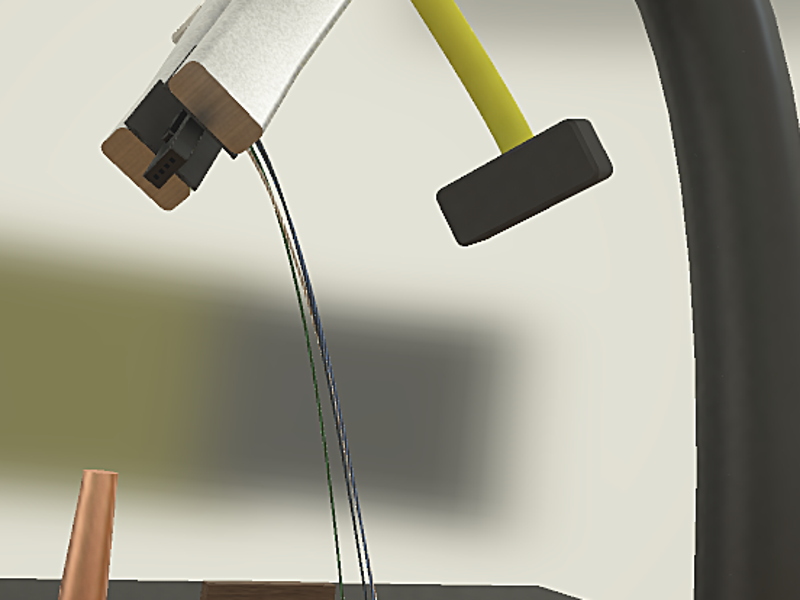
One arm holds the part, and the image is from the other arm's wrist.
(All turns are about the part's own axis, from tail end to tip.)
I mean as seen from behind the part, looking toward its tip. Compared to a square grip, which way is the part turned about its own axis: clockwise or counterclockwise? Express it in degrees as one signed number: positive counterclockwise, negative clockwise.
-4
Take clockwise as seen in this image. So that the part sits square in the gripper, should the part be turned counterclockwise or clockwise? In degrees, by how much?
Clockwise, 4 deg
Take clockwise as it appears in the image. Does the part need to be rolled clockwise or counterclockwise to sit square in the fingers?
Clockwise
